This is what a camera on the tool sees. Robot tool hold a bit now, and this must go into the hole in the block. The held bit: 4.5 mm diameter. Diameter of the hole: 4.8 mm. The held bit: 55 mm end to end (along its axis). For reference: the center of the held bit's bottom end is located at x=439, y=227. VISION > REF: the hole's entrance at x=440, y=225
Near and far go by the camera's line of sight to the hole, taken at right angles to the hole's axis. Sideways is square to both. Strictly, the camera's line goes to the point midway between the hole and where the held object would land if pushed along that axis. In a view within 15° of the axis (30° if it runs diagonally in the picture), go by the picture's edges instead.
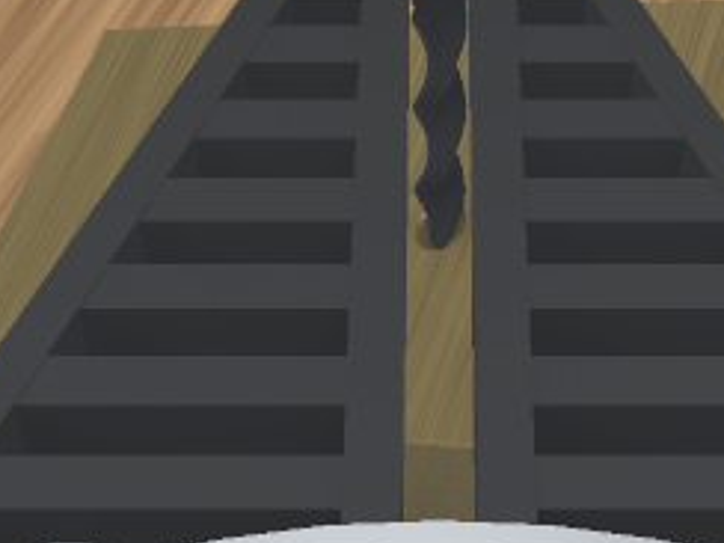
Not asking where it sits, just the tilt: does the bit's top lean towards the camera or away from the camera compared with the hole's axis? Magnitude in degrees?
Towards, 18°
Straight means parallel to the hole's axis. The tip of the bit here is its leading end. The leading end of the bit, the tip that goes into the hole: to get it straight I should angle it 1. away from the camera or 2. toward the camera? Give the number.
2
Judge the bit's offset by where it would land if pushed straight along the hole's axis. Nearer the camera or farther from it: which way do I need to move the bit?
Farther from it.
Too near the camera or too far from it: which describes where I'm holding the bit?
Too near the camera.
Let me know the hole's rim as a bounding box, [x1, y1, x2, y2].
[416, 202, 464, 248]
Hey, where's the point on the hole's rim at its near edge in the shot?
x=452, y=240
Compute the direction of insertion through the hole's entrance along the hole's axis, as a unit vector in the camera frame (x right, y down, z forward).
[0.46, 0.69, 0.56]
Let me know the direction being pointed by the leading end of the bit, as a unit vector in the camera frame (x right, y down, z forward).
[0.00, 0.74, 0.67]
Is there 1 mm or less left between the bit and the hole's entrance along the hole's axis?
Yes
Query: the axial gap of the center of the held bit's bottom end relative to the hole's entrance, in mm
1 mm
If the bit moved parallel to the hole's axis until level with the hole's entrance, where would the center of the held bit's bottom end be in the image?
x=442, y=232
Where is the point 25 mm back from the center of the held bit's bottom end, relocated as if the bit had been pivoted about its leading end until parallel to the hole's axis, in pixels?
x=295, y=54
